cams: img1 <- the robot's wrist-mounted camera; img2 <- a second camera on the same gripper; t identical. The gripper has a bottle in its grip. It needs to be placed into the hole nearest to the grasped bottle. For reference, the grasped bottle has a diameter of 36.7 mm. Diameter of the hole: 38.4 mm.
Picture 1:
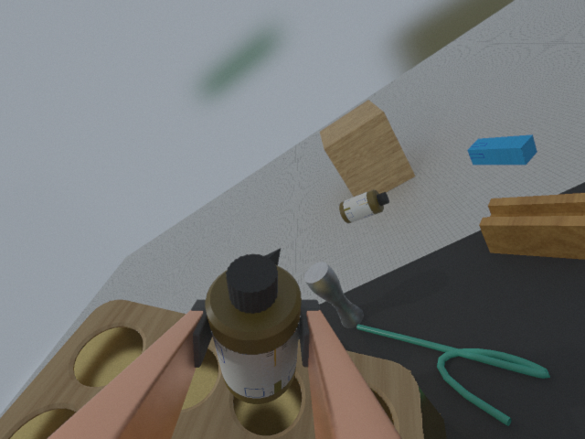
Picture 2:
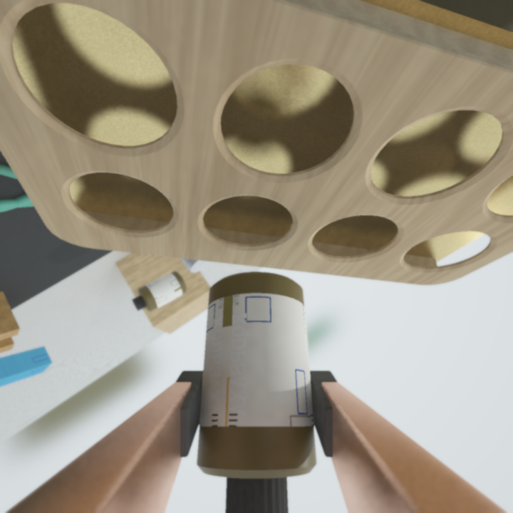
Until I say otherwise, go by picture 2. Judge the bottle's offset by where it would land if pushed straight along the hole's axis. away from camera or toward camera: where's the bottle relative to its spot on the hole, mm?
away from camera, 2.8 mm
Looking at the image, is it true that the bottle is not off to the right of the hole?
No
